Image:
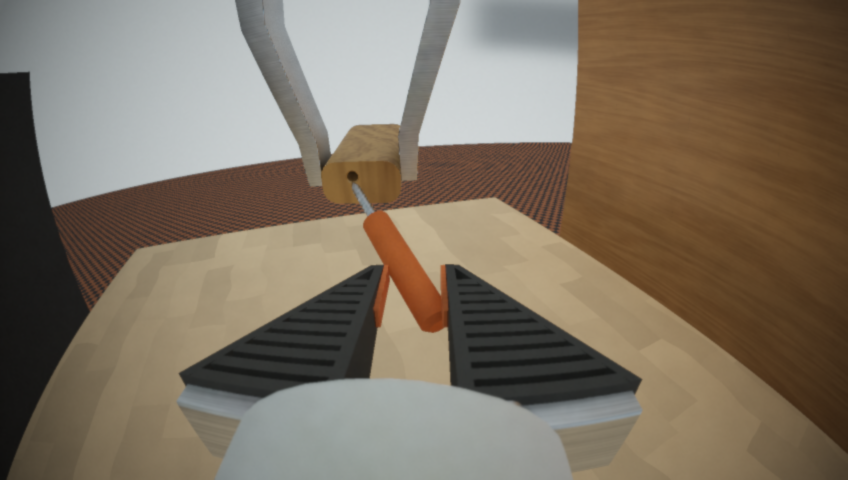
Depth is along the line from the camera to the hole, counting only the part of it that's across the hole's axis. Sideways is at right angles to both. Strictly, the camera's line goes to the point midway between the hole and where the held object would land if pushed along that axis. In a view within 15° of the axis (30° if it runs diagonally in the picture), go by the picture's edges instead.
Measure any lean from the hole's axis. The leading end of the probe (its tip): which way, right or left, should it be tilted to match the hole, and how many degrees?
Right, 31°
